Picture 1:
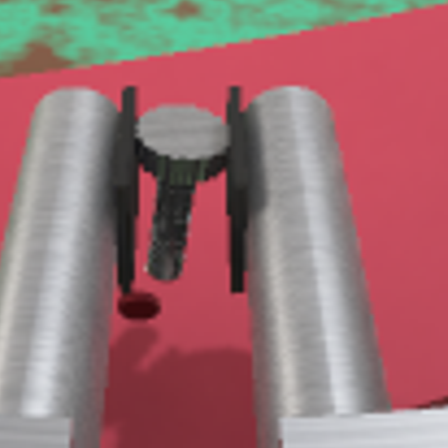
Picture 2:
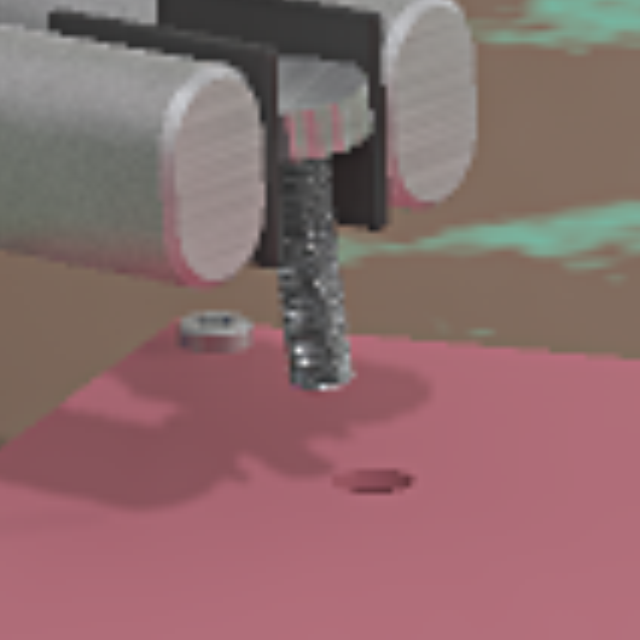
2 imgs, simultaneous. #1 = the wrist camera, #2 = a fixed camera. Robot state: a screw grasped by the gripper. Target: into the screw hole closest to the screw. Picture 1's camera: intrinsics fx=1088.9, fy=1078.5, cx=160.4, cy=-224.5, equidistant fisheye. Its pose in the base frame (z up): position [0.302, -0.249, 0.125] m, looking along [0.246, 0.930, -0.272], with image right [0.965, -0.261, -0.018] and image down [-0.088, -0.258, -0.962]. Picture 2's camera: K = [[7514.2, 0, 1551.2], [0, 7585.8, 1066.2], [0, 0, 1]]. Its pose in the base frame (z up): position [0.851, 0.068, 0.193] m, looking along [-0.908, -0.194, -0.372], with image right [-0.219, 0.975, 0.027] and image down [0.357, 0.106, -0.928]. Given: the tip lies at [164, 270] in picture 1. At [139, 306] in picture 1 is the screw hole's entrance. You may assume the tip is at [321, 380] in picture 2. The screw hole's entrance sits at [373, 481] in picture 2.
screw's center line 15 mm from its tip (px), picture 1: [176, 186]
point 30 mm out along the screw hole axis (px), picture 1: [132, 136]
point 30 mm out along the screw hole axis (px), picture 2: [361, 99]
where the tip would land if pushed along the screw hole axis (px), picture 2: [325, 489]
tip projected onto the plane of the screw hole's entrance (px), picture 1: [165, 315]
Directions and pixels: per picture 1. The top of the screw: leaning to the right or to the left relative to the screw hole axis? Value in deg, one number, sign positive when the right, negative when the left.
7
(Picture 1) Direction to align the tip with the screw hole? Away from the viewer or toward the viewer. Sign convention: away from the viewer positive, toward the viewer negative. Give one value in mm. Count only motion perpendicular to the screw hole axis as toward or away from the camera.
2.1
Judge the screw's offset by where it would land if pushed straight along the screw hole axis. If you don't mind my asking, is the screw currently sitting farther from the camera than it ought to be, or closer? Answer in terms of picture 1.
closer
